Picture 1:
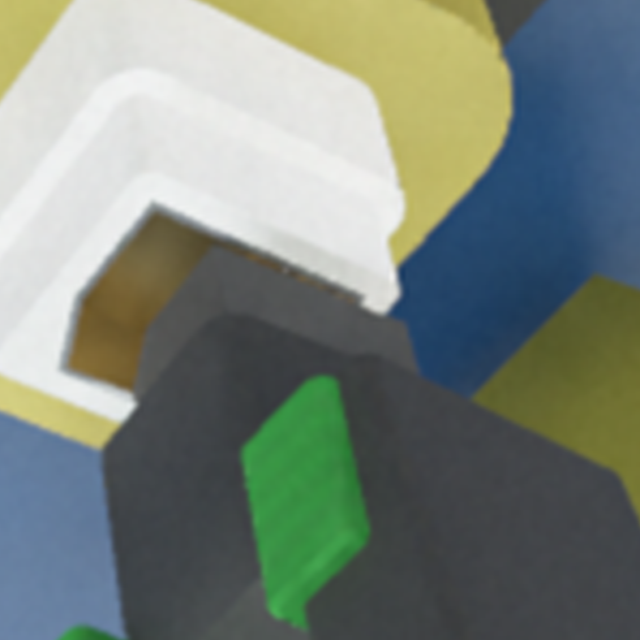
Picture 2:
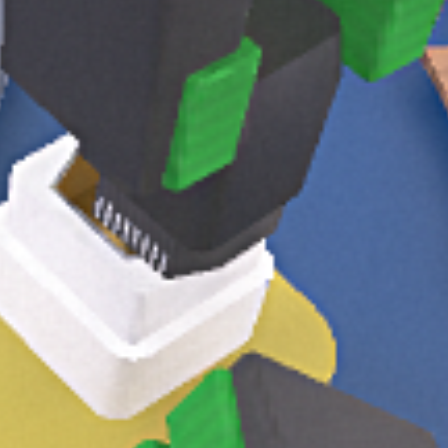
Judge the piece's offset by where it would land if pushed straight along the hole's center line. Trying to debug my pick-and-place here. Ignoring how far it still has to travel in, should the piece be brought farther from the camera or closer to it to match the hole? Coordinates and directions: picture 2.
Farther
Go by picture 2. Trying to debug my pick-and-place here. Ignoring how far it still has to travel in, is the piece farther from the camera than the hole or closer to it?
Closer
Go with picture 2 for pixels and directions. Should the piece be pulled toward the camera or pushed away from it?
pushed
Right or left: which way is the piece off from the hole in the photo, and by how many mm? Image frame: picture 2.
Right, 4.3 mm
